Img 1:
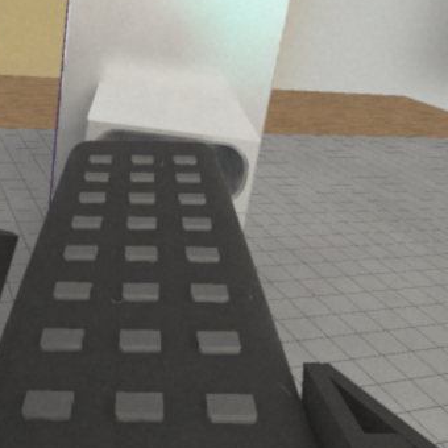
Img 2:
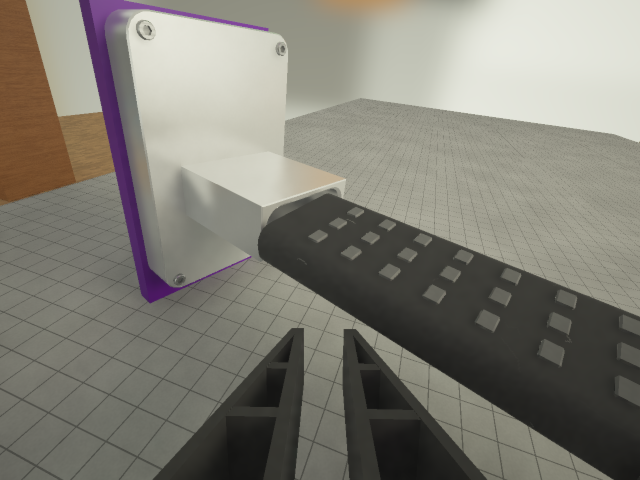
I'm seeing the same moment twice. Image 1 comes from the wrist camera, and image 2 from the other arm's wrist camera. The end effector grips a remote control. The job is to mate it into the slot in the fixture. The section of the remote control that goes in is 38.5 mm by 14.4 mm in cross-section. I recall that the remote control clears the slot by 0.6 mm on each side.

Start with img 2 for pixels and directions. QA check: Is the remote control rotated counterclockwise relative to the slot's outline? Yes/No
Yes
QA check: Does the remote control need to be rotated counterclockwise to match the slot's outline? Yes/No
No
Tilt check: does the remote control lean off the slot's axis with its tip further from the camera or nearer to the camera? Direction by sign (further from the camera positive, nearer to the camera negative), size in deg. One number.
0.0
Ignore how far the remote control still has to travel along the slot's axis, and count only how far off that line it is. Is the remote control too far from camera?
No
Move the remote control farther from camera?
Yes
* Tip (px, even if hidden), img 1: [142, 167]
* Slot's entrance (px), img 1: [168, 167]
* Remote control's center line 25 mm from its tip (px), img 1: [142, 203]
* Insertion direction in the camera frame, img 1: [0.02, -0.33, 0.94]
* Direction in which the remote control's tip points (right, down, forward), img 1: [0.02, -0.33, 0.94]
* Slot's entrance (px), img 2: [307, 217]
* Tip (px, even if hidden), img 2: [298, 224]
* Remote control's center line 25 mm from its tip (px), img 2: [356, 252]
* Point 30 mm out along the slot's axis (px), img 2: [376, 249]
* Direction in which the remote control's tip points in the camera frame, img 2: [-0.76, -0.38, 0.53]
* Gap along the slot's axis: 1.8 mm
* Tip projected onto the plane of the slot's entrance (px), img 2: [295, 222]
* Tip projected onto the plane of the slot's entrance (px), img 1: [142, 164]
